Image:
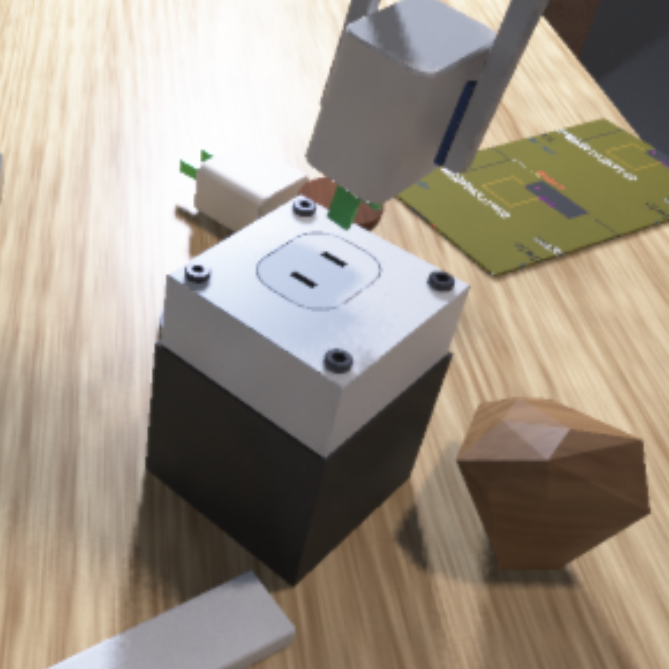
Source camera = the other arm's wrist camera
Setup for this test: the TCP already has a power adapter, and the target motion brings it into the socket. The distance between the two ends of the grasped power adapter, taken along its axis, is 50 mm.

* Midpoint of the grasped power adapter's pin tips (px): (353, 213)
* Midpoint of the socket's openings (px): (318, 269)
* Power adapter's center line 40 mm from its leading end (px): (408, 71)
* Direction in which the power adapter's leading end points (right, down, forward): [-0.13, 0.69, 0.71]
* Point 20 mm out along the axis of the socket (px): (332, 204)
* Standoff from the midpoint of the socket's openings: 17.6 mm
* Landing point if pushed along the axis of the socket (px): (339, 270)

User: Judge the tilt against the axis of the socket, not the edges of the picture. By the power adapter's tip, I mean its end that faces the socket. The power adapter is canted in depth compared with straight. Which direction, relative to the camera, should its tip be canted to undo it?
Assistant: Toward the camera

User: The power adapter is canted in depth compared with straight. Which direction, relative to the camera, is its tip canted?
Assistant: Away from the camera

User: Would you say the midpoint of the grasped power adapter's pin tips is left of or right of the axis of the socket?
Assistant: Right

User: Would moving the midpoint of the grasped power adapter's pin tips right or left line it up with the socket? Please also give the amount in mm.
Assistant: Left, 5.2 mm

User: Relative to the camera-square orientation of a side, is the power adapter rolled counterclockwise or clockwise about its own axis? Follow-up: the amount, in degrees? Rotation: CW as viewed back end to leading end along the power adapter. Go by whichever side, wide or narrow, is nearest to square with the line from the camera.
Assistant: Clockwise, 24 deg
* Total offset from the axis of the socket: 5.4 mm
